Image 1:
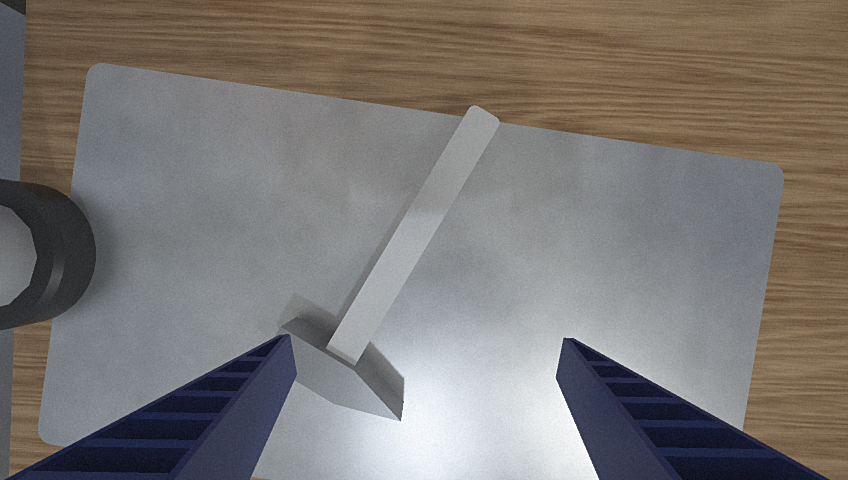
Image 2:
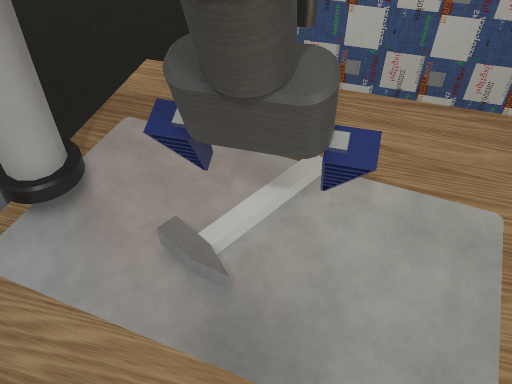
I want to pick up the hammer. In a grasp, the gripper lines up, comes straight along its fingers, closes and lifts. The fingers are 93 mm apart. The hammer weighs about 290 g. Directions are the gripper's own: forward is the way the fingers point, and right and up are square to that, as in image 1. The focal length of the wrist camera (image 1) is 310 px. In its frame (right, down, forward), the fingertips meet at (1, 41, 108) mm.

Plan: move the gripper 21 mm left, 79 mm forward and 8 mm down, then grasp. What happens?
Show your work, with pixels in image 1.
Open fingertips: (314, 272) and (469, 273)
Their height above the table: 11 mm
Way in: clear.
The fingers overlap it by 10 mm from their tips.
Width at the pads: 35 mm
Once gripped, the pads press on it head-on.
Weight: about 290 g
Center of mass: (338, 351)
The pads can hold that.
Answer: It's held firmly, and lifts cleanly.

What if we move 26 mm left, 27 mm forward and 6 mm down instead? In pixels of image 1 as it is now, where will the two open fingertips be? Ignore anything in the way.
(260, 322) and (472, 325)

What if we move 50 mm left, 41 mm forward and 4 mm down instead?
(227, 299) and (419, 301)

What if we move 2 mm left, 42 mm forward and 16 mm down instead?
(328, 320) and (516, 322)

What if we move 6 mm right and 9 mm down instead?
(314, 374) and (573, 378)
